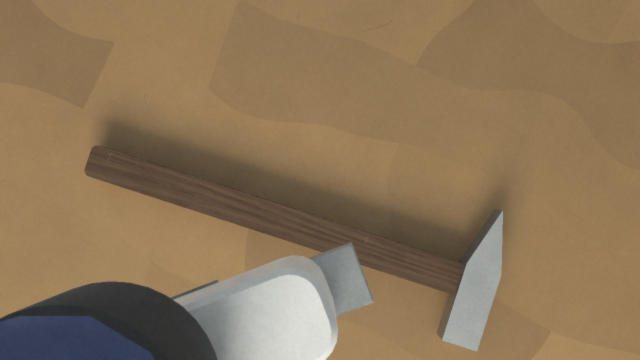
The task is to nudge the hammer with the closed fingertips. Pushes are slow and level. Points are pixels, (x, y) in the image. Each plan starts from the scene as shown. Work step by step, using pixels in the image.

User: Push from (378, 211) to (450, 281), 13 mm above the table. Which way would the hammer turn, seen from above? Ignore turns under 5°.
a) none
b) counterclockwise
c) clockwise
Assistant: Center of mass: (442, 277)
Looking along the push, its line passes 2 mm left of the center of mass.
The fingertip meets that side 64° from head-on, so it slides along it, and the force ends up right of the center of mass.
That turns it counterclockwise.
Answer: b

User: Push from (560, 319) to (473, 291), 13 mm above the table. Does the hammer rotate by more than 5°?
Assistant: Center of mass: (442, 277)
Looking along the push, its line passes 1 mm left of the center of mass.
That leaves almost no lever to turn it.
Answer: No

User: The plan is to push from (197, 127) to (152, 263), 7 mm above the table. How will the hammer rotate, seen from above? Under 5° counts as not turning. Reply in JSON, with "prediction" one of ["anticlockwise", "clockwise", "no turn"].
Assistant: Center of mass: (442, 277)
Looking along the push, its line passes 158 mm right of the center of mass.
Pushing on the right turns it counterclockwise.
Answer: {"prediction": "anticlockwise"}

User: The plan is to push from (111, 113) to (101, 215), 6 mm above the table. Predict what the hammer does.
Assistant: Center of mass: (442, 277)
Looking along the push, its line passes 195 mm right of the center of mass.
Pushing on the right turns it counterclockwise.
Answer: It slides, and turns counterclockwise by about 15° (seen from above).

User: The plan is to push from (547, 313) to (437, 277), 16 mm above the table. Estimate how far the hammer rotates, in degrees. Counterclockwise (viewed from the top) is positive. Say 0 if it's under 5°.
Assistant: Center of mass: (442, 277)
The line of the push goes through the center of mass.
That leaves almost no lever to turn it.
Answer: 0
